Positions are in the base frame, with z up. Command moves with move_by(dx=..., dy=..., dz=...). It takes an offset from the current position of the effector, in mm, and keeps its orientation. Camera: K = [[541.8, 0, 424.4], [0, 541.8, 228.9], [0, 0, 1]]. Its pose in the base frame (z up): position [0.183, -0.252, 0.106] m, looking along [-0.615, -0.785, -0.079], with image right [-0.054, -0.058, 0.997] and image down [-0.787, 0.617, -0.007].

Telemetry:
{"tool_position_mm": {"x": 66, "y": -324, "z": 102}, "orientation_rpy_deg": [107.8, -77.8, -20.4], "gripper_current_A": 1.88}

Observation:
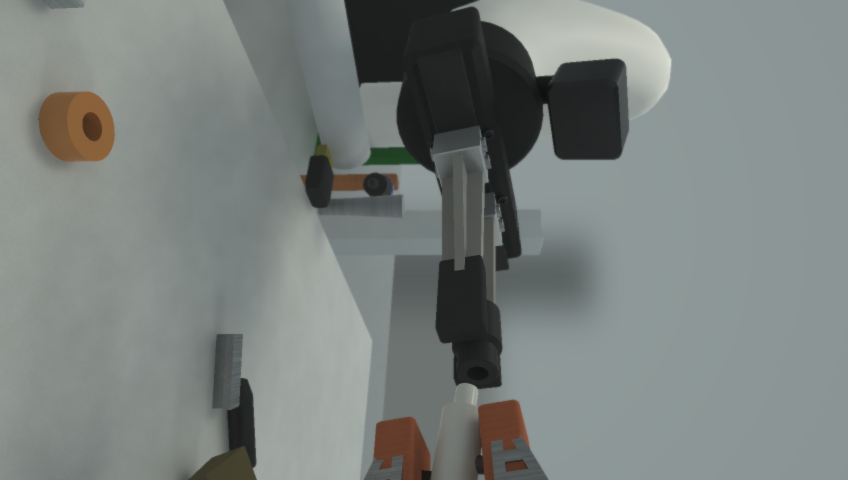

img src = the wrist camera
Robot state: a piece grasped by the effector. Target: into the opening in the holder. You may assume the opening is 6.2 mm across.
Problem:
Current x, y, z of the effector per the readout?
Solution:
{"x": 66, "y": -324, "z": 102}

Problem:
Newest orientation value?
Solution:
[107.8, -77.8, -20.4]

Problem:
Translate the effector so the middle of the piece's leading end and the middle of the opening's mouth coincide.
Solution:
move_by(dx=-13, dy=-15, dz=3)
